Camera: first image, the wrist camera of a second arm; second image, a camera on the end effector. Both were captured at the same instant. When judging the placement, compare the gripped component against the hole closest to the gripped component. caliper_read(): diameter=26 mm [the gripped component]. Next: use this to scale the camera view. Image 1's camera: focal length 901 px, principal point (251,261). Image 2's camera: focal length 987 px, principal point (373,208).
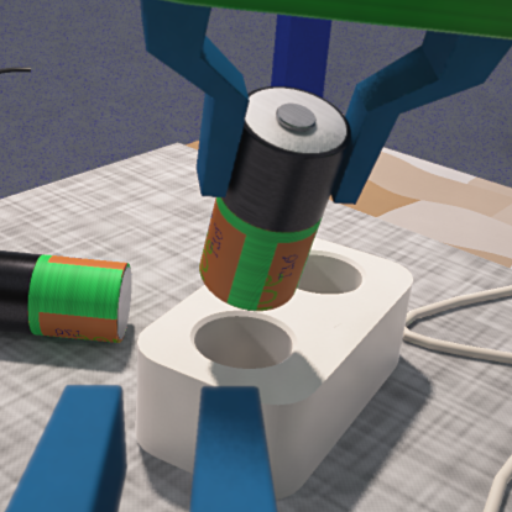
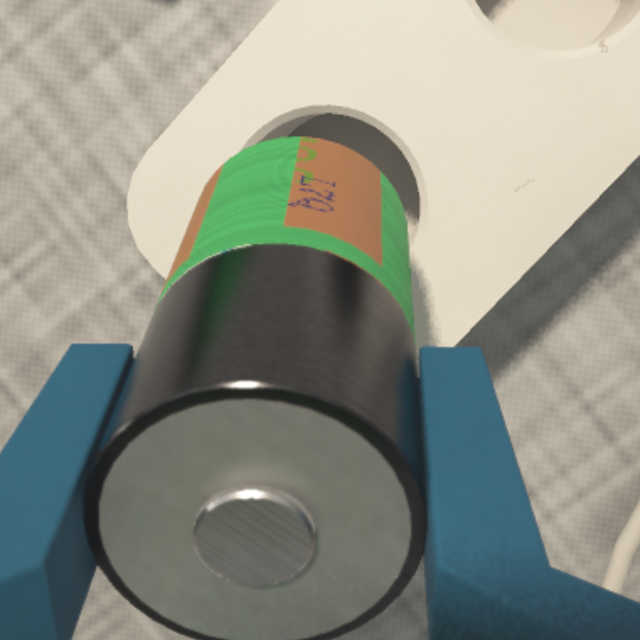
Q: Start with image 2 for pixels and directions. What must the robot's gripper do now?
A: Tilt the gripped component's back end 4° to the left and 18° toward the top of the picture, pivoting on its tip. Move the gripped component 0.5 mm to the right and 1.1 mm toward the top of the picture. Then slide it straight in.
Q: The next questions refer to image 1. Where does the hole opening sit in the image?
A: (243,338)
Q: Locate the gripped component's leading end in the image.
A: (248,274)
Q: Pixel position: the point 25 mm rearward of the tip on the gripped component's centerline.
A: (270,203)
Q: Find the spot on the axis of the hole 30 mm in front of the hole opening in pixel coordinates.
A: (252,238)
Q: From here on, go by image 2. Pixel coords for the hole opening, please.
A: (325,208)
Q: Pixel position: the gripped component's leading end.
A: (300,236)
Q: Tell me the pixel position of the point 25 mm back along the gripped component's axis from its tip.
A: (283,348)
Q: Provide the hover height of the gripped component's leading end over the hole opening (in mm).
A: 20.2
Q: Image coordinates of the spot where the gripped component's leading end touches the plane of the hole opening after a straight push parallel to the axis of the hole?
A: (321,215)
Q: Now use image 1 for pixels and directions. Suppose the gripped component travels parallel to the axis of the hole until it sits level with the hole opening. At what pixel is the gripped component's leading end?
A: (242,340)
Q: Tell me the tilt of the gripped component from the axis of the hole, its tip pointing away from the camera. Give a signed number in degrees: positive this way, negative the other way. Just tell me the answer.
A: 17
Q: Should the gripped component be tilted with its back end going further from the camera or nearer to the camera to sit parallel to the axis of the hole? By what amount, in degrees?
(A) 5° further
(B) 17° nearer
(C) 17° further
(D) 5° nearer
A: C
